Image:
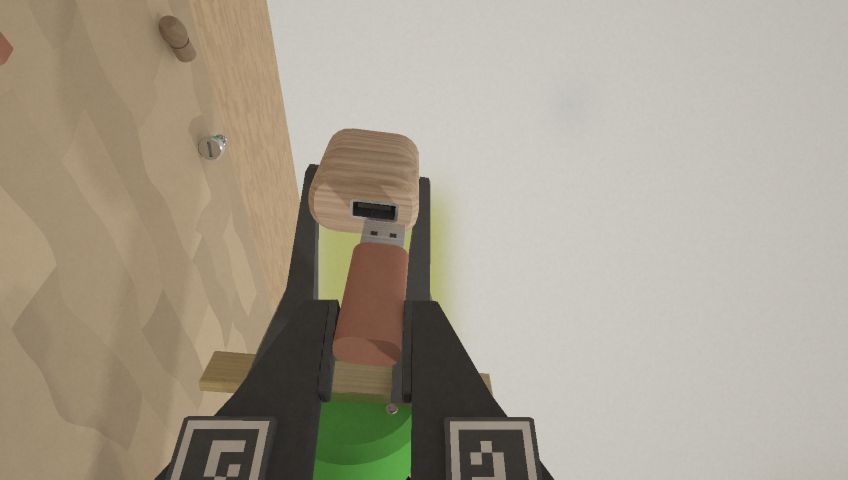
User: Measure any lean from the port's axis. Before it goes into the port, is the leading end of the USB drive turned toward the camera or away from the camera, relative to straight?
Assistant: toward
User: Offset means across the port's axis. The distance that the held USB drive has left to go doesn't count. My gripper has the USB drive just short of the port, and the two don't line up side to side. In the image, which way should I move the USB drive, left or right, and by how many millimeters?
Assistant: Left, 3.8 mm
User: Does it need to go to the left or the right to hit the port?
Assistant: left
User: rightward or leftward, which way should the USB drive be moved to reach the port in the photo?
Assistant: leftward
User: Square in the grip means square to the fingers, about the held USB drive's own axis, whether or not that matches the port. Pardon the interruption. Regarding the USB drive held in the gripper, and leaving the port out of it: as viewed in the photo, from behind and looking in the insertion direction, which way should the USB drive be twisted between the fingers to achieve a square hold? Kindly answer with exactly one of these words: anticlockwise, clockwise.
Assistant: anticlockwise
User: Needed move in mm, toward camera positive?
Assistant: 3.2 mm
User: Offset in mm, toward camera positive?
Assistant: -3.2 mm
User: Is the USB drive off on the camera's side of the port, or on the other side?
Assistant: the other side
